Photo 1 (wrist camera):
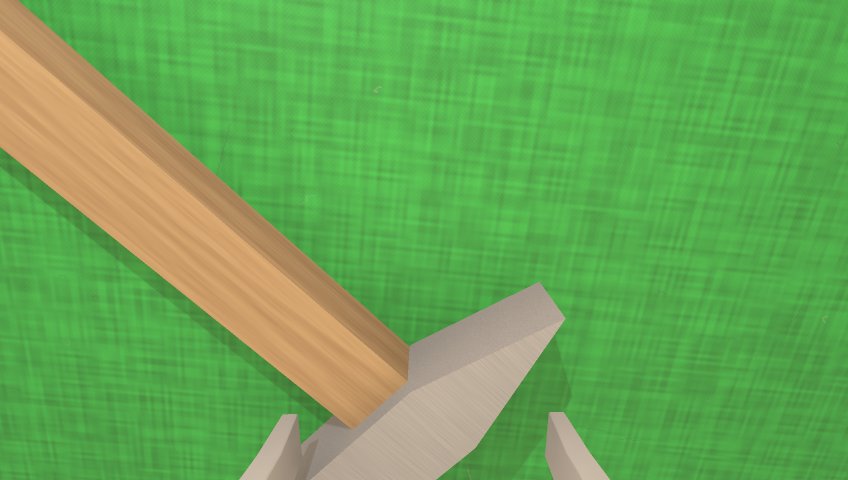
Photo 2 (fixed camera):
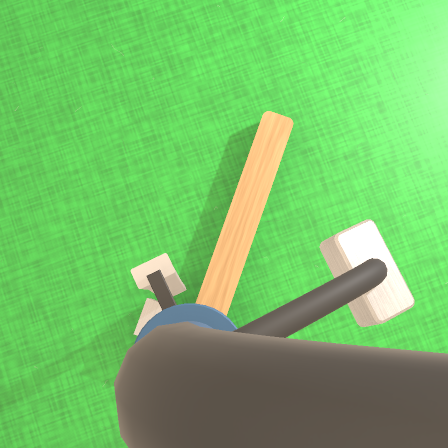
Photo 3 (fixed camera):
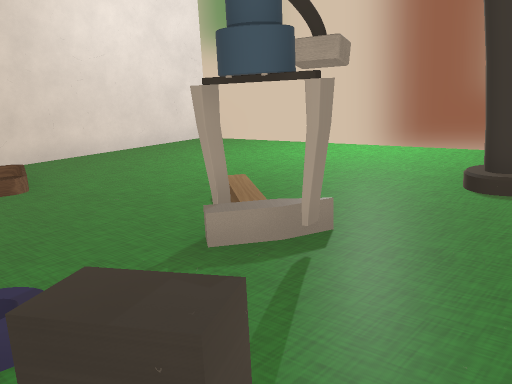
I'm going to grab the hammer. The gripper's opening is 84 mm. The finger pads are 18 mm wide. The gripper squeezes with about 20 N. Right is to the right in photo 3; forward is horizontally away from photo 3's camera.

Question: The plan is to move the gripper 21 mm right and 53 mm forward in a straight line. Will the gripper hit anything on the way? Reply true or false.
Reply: true
